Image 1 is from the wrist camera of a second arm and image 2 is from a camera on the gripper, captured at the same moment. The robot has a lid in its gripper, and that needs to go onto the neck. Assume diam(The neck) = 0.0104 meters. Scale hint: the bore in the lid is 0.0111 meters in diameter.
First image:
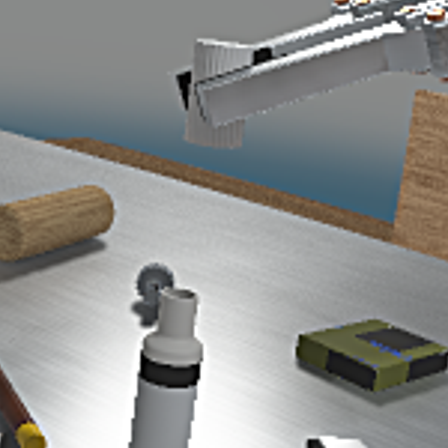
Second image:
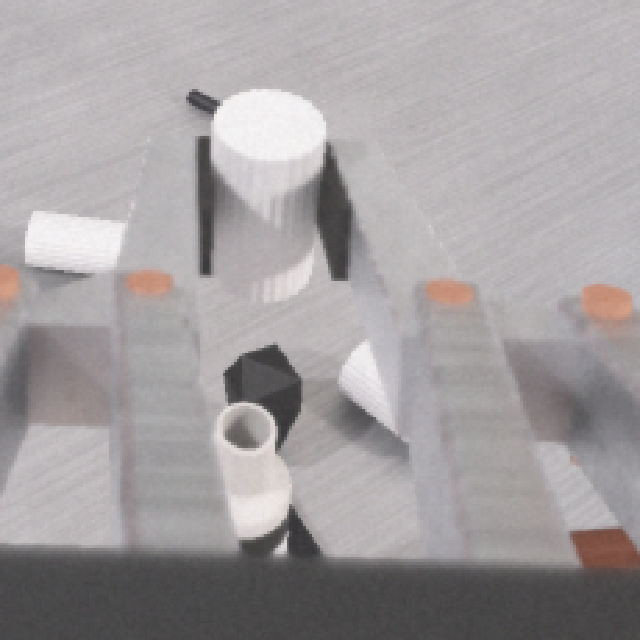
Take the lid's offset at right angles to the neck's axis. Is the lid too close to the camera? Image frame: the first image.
No.
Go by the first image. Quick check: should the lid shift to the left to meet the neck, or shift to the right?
It should shift to the left.
